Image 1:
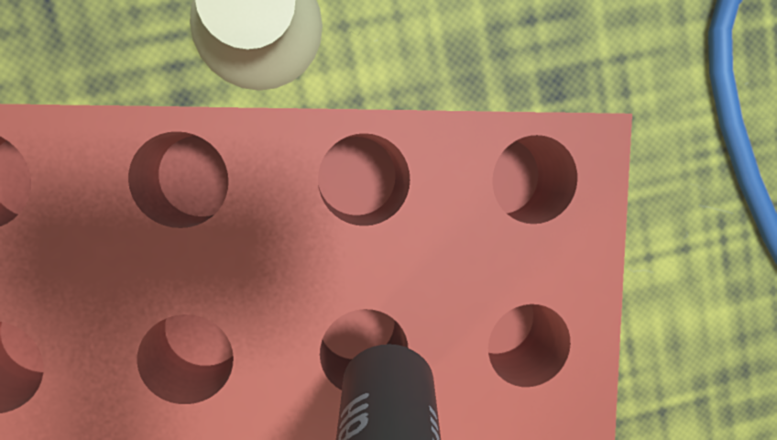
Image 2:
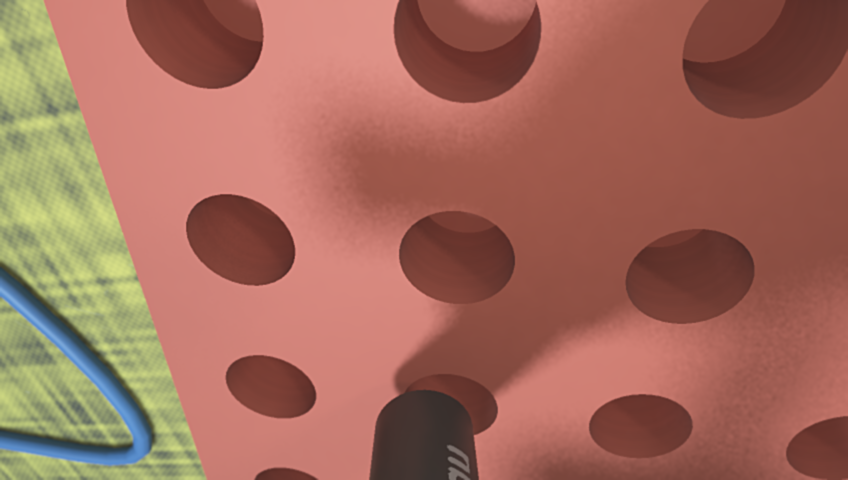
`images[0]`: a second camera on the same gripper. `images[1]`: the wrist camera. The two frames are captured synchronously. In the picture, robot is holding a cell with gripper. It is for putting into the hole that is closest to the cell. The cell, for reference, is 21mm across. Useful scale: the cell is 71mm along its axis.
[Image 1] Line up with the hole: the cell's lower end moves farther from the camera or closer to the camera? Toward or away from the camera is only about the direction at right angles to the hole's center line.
Closer
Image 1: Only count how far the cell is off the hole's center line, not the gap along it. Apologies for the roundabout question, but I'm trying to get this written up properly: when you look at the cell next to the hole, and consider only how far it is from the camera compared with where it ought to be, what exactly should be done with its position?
Move it closer to the camera
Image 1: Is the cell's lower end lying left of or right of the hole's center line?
Right
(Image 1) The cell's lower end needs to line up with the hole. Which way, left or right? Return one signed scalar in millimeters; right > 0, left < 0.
-3.5
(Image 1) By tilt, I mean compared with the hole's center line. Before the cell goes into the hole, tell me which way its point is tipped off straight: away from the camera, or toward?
Toward
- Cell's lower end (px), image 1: [388, 382]
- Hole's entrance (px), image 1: [364, 352]
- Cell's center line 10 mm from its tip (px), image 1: [388, 411]
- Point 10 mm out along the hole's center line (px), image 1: [368, 367]
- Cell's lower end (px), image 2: [424, 430]
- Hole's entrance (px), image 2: [449, 407]
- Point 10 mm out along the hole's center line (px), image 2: [445, 444]
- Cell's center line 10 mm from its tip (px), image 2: [424, 462]
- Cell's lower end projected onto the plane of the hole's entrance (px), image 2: [429, 394]
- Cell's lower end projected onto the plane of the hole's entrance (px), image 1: [383, 366]
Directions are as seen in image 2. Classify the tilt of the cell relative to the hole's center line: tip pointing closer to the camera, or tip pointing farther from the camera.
Farther
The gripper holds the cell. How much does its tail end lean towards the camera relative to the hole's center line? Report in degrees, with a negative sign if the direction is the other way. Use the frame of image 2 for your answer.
15
